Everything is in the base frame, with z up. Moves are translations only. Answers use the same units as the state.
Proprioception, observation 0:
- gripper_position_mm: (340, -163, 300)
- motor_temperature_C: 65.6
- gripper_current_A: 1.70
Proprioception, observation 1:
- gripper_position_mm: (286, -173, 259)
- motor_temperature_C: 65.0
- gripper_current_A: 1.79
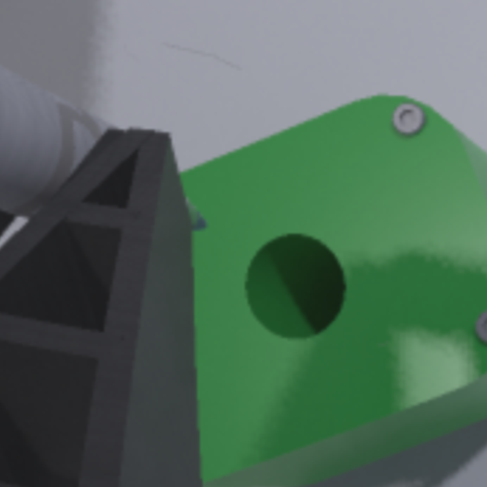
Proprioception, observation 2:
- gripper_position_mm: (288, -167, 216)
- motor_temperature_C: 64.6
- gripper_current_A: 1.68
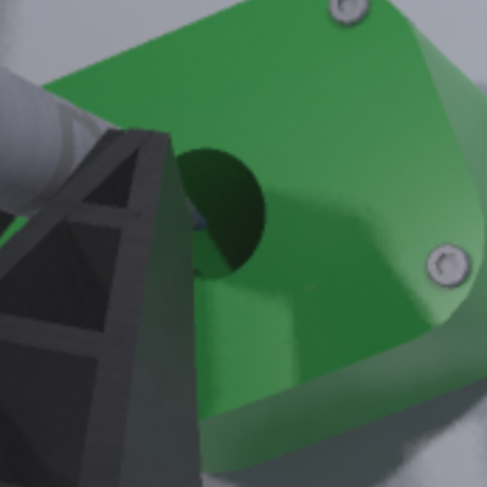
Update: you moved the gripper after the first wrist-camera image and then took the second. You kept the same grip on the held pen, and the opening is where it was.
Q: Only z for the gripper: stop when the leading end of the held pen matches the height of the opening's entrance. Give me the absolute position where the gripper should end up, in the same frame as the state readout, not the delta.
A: (288, -167, 216)
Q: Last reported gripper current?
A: 1.68 A
